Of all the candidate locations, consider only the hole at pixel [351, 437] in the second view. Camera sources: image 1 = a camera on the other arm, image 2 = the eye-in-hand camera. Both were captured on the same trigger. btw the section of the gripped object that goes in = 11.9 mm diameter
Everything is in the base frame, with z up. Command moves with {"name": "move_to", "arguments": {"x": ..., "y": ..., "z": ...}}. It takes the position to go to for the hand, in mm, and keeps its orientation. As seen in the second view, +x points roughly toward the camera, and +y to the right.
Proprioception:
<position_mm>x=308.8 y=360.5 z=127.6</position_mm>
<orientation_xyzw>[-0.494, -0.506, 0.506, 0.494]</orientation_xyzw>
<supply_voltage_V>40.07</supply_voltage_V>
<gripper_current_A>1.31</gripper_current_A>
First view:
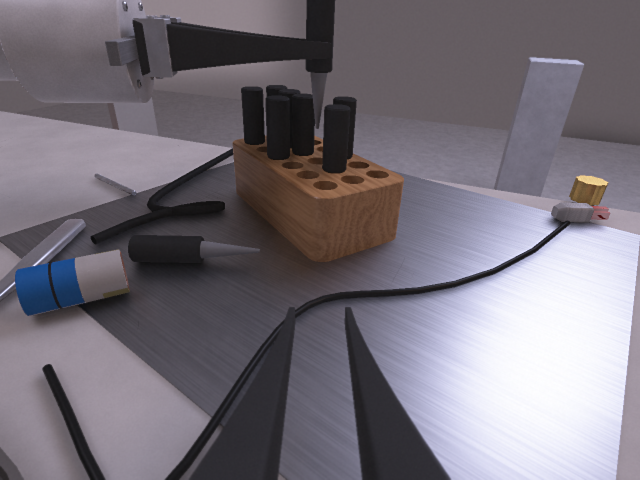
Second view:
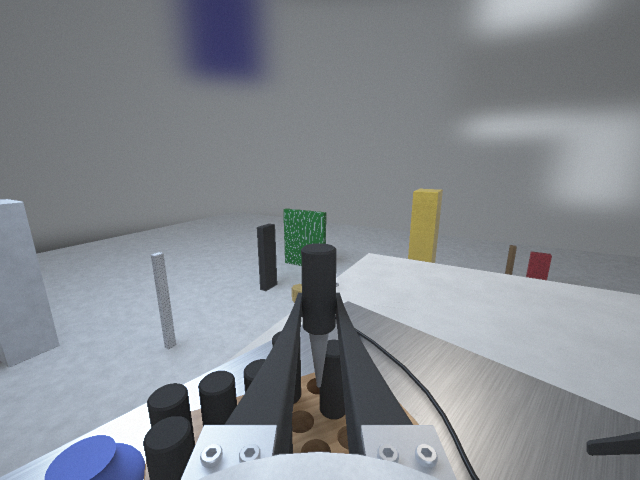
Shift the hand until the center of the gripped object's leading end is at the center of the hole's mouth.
{"name": "move_to", "arguments": {"x": 316.6, "y": 379.6, "z": 99.5}}
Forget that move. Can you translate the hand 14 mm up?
{"name": "move_to", "arguments": {"x": 308.8, "y": 360.5, "z": 141.6}}
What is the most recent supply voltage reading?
40.07 V
